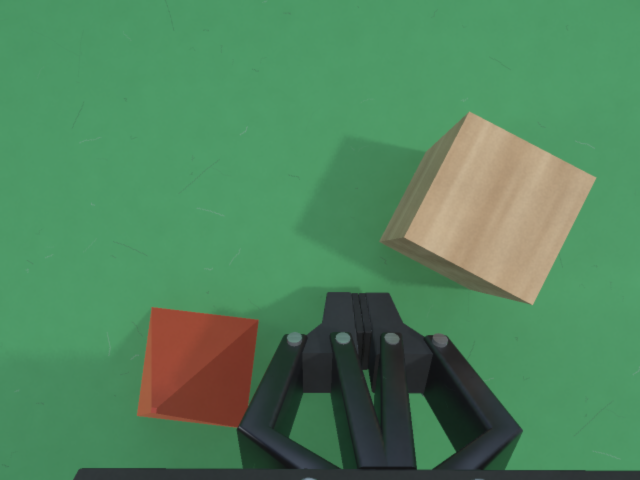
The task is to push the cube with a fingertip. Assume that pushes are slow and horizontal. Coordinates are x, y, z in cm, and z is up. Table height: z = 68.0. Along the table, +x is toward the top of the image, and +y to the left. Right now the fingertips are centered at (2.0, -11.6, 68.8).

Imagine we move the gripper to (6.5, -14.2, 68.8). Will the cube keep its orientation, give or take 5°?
No.
